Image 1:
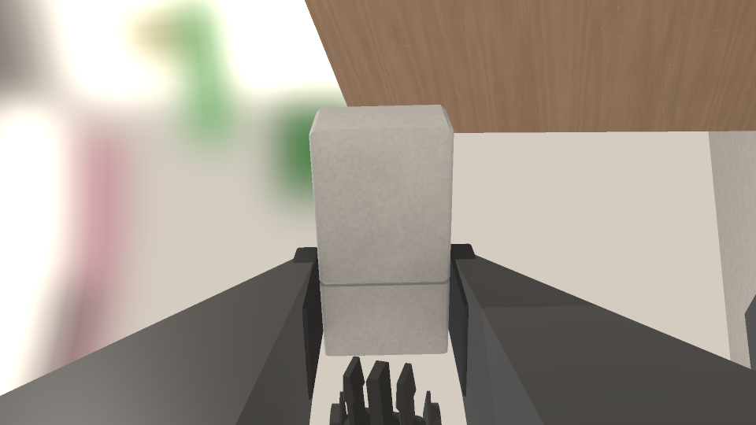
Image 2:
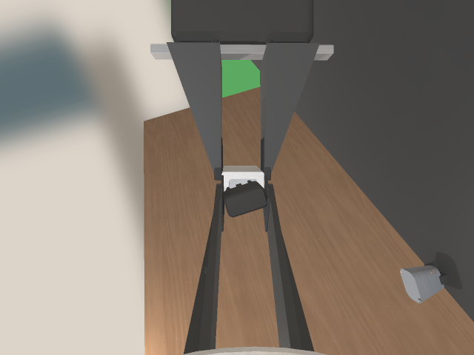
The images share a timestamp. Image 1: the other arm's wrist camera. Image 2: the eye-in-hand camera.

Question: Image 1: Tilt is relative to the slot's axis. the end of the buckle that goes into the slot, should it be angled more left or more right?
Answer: right
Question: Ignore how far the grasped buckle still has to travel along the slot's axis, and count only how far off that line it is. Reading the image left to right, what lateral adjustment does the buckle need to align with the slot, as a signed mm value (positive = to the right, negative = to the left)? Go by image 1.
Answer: +2.2 mm
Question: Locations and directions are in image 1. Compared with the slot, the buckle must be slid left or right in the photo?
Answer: Right
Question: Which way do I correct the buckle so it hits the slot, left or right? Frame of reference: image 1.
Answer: right
